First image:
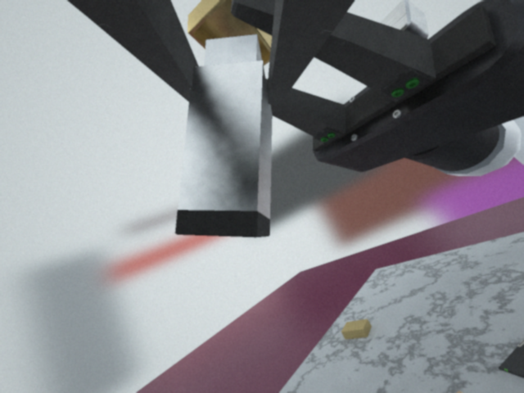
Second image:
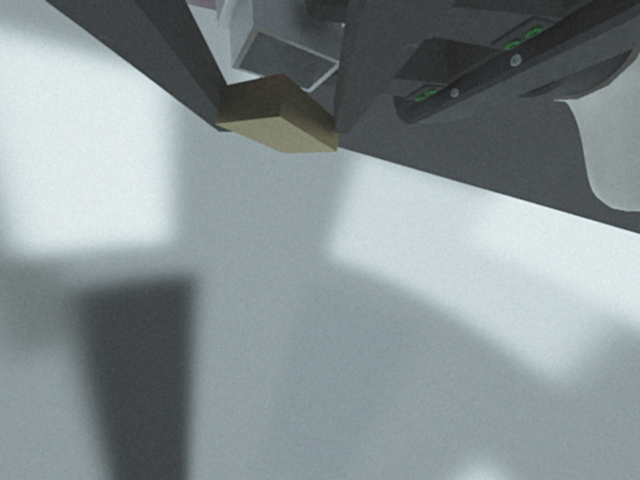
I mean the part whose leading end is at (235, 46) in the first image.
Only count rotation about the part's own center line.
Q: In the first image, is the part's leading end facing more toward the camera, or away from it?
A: toward

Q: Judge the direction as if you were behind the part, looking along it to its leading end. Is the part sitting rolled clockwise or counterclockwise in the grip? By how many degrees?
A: counterclockwise, 31°

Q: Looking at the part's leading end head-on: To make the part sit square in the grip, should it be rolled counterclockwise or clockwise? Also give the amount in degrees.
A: counterclockwise, 31°

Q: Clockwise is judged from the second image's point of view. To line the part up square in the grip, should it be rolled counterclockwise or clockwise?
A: clockwise

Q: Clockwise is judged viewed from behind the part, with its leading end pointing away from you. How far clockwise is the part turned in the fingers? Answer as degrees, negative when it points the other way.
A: -31
